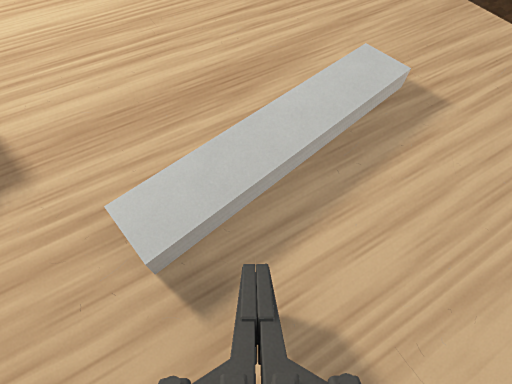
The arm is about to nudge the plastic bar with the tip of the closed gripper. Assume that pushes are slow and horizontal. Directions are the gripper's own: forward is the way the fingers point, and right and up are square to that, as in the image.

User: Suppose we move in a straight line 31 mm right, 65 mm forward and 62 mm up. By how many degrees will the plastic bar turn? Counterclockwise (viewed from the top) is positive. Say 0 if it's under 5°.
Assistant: 0

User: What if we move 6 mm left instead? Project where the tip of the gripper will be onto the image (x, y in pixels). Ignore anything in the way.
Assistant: [242, 282]

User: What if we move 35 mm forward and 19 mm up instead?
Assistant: [254, 216]

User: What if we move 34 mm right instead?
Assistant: [333, 282]
